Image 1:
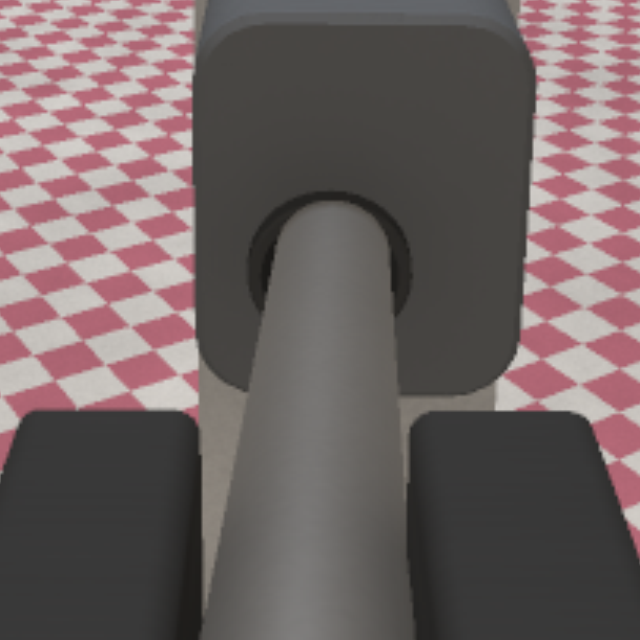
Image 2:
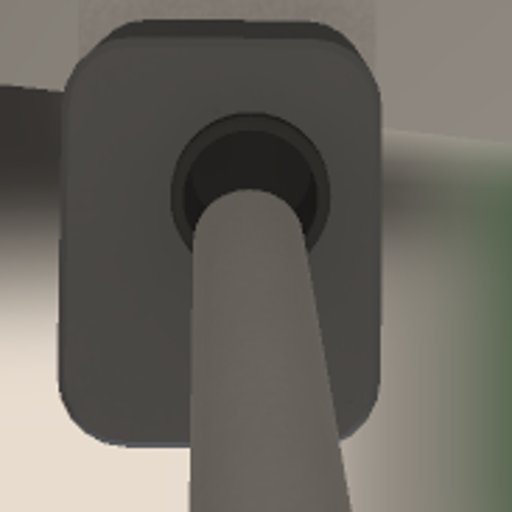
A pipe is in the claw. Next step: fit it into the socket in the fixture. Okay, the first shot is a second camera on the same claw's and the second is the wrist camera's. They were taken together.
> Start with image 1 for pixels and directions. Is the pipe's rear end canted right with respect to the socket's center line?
no
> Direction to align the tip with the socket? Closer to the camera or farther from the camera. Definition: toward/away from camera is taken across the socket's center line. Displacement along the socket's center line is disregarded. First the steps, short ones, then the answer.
Image 1: tip at (332, 255), socket at (329, 277)
Image 2: tip at (248, 241), socket at (250, 197)
Let g be the gap along the axis, d the offset away from image 1's camera, and s the offset to the right in image 1
s ≈ 0.3 mm
In image 1 it looks -2.1 mm out along the axis: 0.48 g + 0.88 d = -2.1
In image 2 it looks 4.1 mm out along the axis: 0.22 g - 0.97 d + 0.07 s = 4.1
Solving: g = 2.4 mm, d = -3.7 mm
Final answer: farther
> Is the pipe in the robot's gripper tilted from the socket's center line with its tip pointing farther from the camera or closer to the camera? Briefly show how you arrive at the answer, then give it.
If it were straight, the pipe would be seen about 28° from end-on
It's seen about 17° from end-on
Its rear end leans 28 - 17 = 11° closer to the camera, so its tip points farther from the camera
Final answer: farther
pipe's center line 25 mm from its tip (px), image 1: (326, 352)
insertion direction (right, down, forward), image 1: [0.01, -0.30, 0.95]
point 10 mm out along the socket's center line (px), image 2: (249, 223)
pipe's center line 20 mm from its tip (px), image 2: (257, 351)
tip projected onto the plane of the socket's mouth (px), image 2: (248, 235)
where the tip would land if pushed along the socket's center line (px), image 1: (331, 243)
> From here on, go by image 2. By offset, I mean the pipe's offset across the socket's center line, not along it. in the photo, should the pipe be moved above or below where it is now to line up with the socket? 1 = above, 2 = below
1
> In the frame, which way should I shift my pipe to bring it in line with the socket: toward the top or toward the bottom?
top
